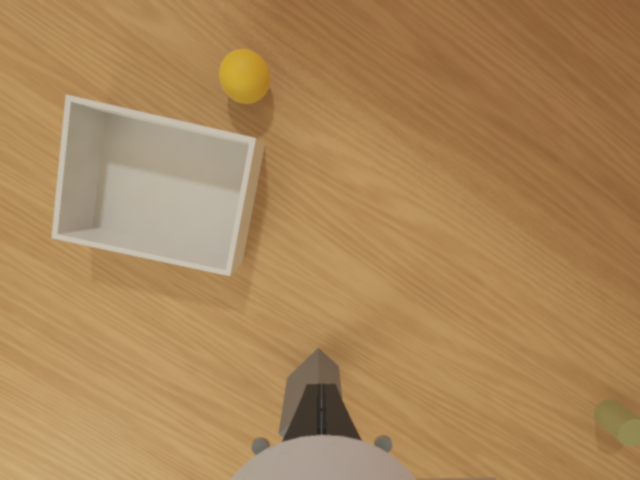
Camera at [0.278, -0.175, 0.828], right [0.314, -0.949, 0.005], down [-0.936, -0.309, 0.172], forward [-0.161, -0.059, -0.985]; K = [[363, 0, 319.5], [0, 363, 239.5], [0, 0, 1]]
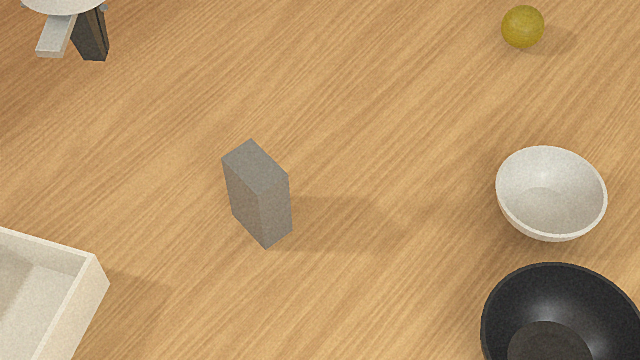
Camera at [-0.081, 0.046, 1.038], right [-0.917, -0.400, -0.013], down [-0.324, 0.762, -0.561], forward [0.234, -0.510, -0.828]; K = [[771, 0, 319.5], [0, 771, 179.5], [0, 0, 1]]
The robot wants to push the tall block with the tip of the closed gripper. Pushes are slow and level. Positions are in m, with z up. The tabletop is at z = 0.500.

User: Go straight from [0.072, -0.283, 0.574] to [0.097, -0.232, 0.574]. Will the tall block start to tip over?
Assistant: Yes.
